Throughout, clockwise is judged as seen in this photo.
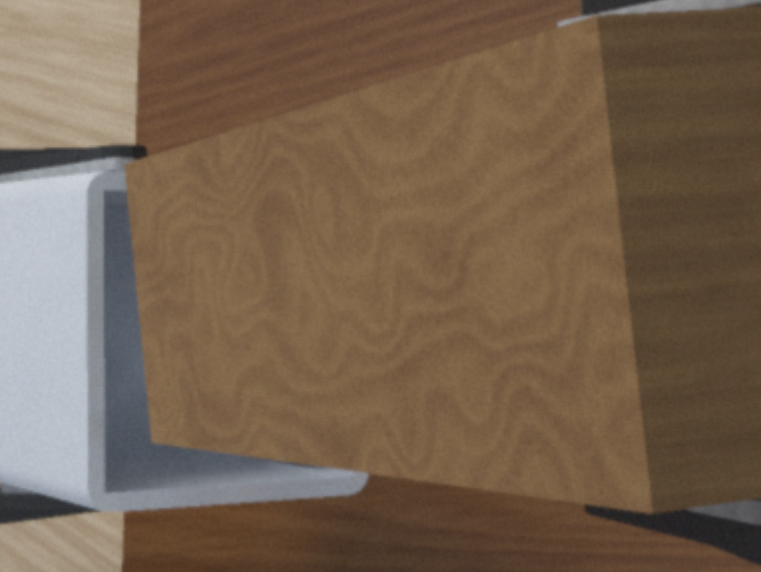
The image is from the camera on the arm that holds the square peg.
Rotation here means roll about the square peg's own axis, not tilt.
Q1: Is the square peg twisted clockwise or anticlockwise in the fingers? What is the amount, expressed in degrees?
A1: anticlockwise, 5 deg
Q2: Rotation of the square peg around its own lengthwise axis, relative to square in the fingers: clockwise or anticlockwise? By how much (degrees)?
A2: anticlockwise, 5 deg
